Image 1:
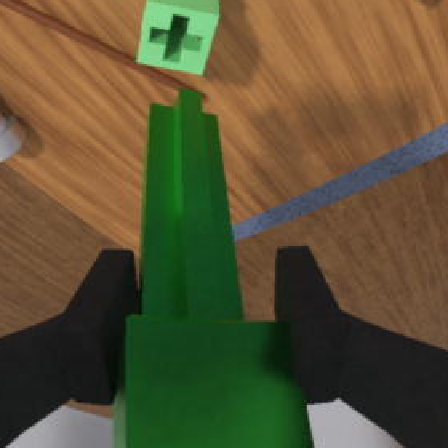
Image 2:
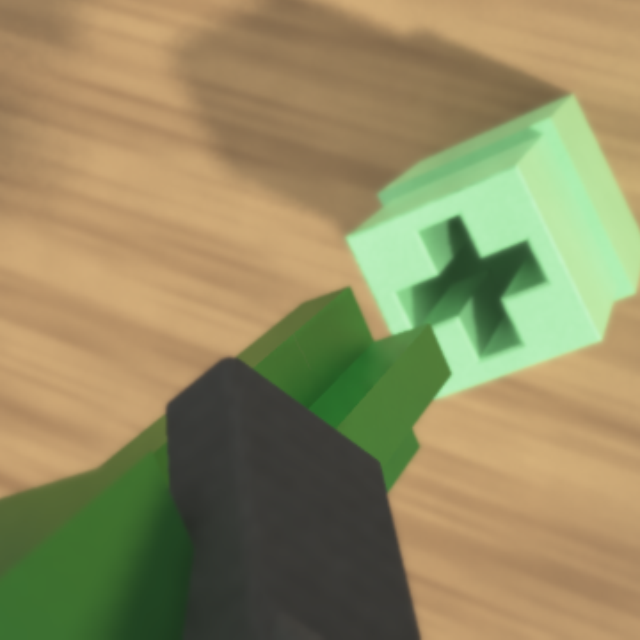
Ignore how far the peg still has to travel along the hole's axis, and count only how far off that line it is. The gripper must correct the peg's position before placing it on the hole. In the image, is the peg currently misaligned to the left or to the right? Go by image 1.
To the right

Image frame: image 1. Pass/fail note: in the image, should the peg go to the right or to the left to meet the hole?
To the left

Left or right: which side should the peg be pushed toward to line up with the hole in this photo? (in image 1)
left

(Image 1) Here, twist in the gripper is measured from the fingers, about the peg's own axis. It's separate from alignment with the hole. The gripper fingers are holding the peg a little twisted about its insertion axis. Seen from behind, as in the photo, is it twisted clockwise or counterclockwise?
Clockwise

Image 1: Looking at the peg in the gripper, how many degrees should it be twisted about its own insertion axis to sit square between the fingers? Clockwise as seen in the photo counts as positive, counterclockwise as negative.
-18°

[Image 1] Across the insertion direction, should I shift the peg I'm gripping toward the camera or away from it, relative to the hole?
I should shift it toward the camera.

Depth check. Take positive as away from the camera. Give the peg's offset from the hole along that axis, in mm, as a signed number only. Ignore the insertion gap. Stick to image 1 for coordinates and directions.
+3

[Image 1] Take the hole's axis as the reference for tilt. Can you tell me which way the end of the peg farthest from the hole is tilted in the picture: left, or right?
Right

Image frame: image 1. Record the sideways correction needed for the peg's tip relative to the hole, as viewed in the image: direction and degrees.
Right, 3°

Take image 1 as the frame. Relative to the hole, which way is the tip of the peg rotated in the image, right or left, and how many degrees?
Left, 3 degrees

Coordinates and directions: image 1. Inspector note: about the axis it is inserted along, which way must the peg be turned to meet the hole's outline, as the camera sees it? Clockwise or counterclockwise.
counterclockwise
